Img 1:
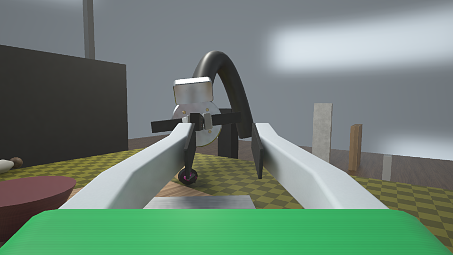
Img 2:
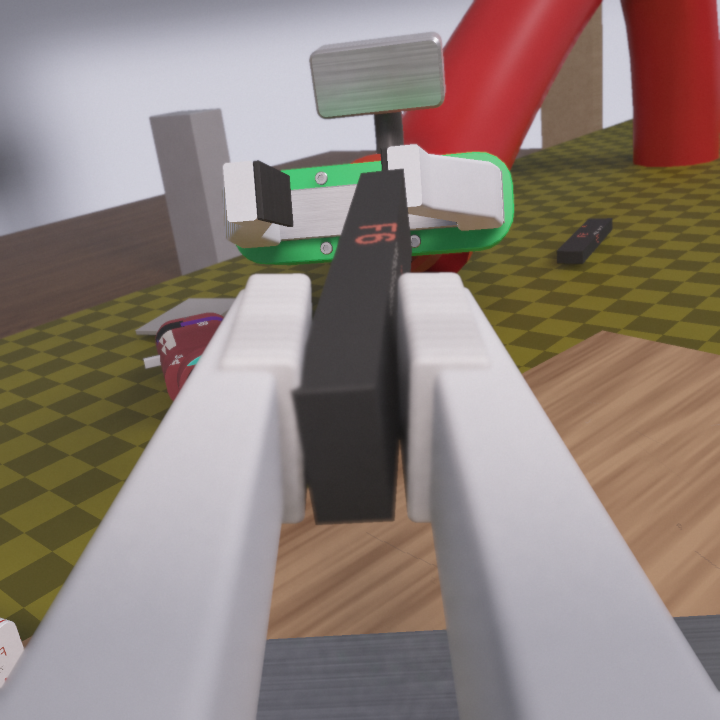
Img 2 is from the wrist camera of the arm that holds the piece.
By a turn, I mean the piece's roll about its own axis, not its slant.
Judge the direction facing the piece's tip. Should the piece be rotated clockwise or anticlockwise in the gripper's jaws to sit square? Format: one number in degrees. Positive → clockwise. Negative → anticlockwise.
-7

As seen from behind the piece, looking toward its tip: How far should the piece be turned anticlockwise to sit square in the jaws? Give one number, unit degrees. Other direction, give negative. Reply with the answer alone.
-7

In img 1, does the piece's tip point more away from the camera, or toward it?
Toward

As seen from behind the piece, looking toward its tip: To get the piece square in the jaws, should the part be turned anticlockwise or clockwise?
Clockwise

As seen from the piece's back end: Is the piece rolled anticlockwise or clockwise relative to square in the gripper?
Anticlockwise
